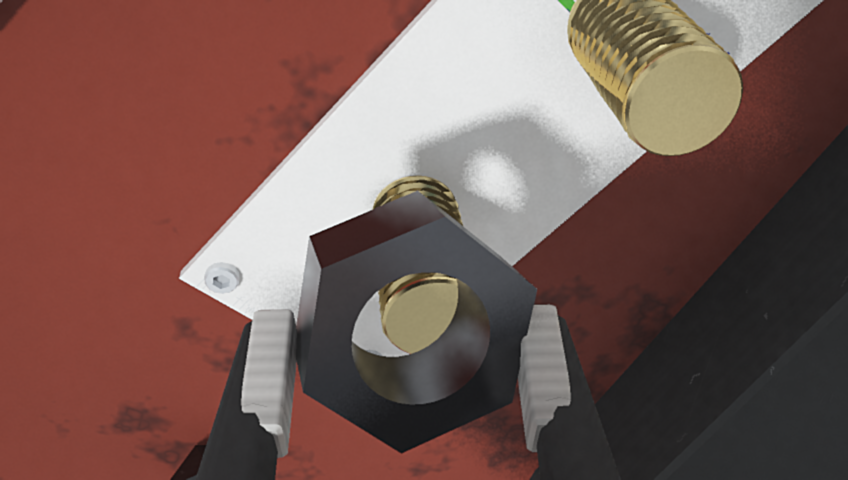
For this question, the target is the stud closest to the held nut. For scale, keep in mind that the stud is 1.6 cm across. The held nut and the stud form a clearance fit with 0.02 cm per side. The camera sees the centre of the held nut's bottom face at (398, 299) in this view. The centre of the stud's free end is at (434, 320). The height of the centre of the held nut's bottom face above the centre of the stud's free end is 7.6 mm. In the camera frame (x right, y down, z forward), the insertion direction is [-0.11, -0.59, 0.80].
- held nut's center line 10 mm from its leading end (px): (415, 328)
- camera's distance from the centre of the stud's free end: 11.7 cm
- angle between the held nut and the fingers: 32.2 degrees
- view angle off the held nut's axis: 23.8 degrees
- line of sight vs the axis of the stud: 42.3 degrees
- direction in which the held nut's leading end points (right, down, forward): [-0.24, -0.28, 0.93]
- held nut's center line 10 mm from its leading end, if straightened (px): (404, 352)
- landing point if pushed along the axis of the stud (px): (393, 264)
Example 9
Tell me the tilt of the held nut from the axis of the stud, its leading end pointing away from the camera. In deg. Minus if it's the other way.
17.9
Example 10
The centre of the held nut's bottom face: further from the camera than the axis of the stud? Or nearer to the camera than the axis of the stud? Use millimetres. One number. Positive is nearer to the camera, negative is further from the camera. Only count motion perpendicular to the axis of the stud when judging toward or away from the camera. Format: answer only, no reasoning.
11.7
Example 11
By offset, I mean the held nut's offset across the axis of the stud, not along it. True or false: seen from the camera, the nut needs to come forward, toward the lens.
False
